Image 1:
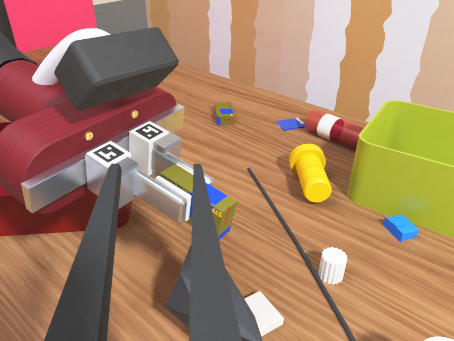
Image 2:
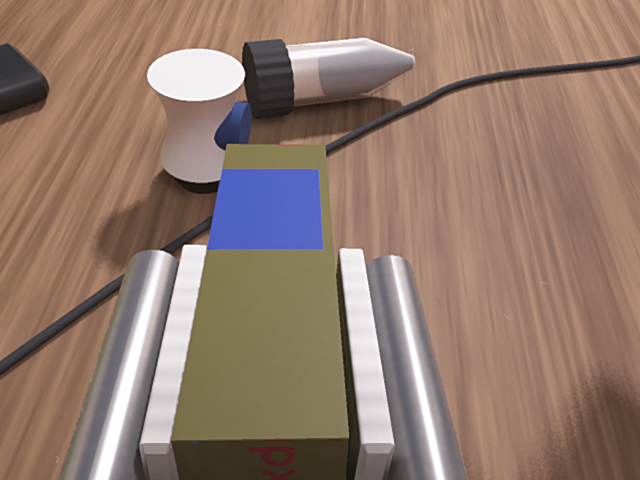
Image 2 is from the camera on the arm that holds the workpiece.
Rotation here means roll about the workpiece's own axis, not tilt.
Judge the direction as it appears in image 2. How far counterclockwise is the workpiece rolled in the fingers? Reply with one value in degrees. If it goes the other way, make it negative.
3
